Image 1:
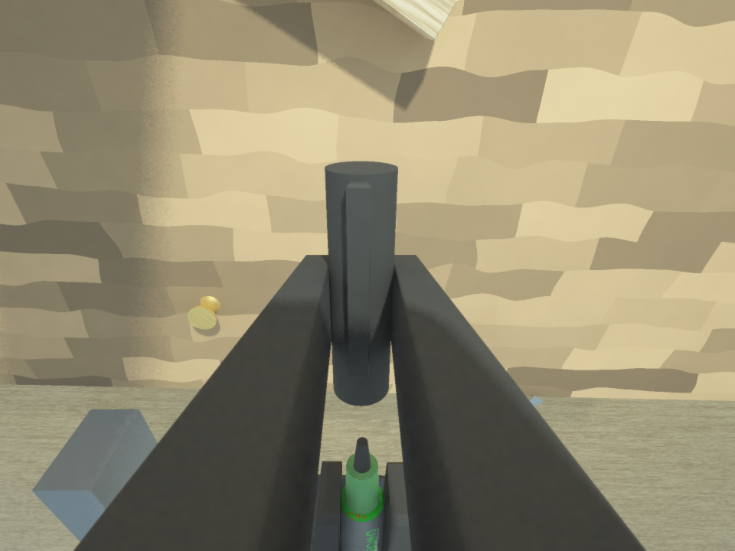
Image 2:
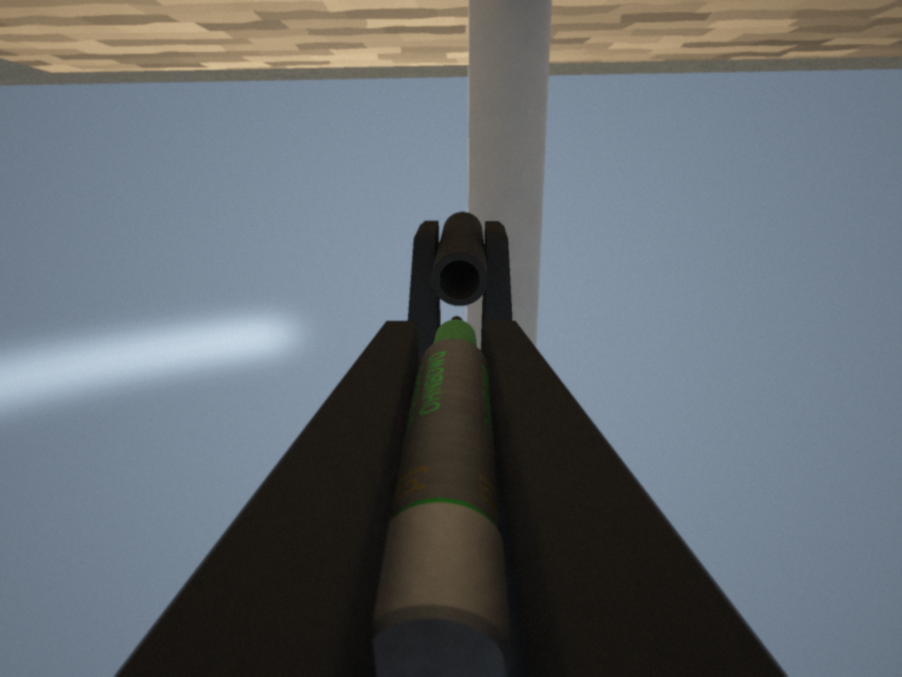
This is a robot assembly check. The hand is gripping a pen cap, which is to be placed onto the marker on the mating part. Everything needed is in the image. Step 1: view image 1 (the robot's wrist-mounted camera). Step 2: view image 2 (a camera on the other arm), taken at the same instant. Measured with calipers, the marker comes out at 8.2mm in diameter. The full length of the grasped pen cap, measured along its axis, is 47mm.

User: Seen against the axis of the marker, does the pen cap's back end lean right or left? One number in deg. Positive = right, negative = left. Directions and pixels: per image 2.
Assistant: 0
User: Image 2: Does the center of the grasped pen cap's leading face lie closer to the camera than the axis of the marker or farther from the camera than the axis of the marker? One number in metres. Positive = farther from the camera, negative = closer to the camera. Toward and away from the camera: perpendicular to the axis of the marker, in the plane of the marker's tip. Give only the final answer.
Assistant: -0.0048
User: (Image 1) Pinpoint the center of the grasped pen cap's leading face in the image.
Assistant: (361, 386)
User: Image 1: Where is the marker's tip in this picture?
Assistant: (362, 441)
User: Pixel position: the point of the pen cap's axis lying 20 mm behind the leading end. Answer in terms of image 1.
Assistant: (361, 307)
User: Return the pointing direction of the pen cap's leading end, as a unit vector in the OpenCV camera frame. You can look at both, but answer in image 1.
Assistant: [-0.01, 0.90, 0.44]
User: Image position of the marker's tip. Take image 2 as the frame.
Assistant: (456, 321)
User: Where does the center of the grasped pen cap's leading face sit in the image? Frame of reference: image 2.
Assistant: (459, 280)
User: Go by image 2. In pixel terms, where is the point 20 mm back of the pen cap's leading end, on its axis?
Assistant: (461, 255)
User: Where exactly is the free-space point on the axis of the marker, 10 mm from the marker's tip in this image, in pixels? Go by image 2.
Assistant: (457, 303)
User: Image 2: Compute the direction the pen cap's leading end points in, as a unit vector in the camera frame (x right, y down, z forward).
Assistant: [-0.04, 0.42, -0.91]
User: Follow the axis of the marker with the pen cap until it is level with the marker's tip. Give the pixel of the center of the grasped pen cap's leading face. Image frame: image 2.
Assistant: (458, 298)
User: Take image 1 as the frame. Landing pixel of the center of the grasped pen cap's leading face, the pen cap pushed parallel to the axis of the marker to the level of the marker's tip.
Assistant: (361, 424)
